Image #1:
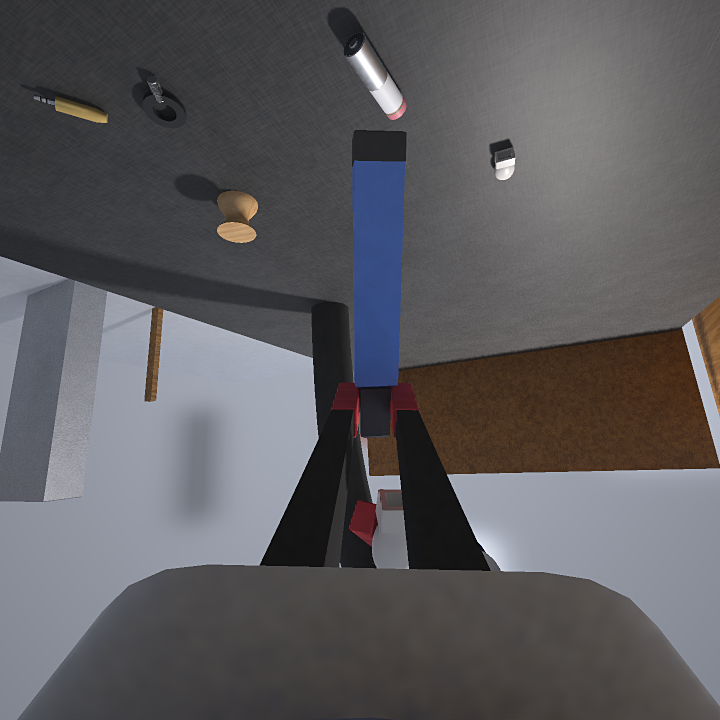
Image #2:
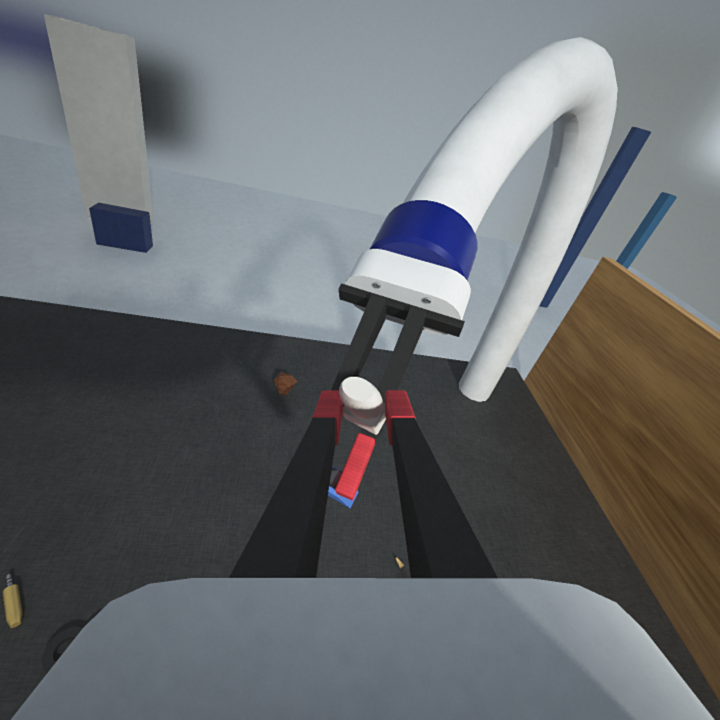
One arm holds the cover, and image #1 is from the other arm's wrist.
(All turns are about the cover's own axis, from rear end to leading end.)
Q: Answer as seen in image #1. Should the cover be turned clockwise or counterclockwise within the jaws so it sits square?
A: clockwise

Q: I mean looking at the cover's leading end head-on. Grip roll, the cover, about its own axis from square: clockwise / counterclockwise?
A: counterclockwise

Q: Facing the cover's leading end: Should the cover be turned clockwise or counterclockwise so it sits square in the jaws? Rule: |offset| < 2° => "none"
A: clockwise
